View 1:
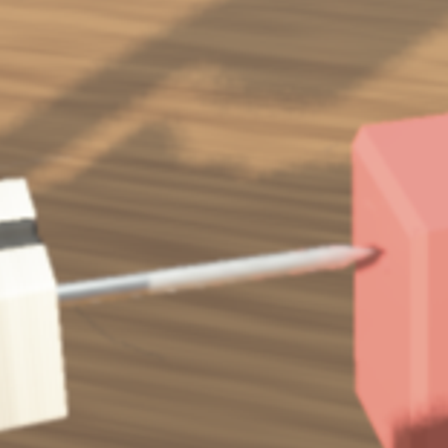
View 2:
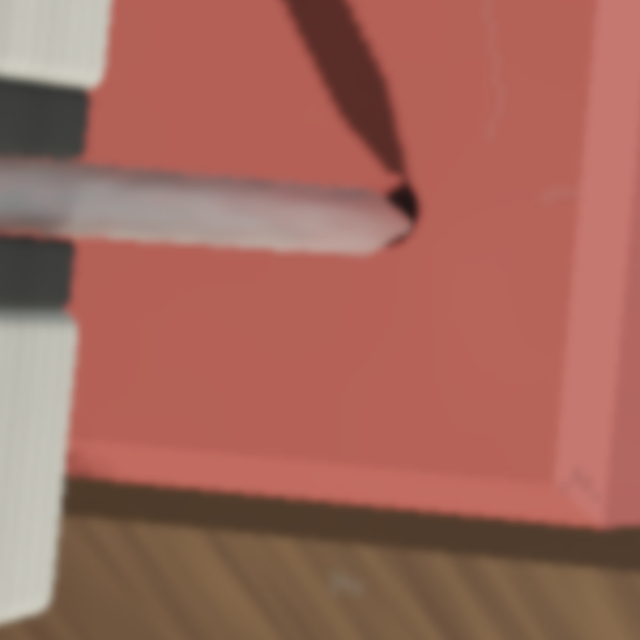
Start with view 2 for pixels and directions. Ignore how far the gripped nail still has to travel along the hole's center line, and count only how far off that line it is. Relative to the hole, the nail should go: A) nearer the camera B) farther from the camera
B
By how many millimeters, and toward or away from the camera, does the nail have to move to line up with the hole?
1.6 mm away from the camera.
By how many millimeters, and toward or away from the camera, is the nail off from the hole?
1.6 mm toward the camera.
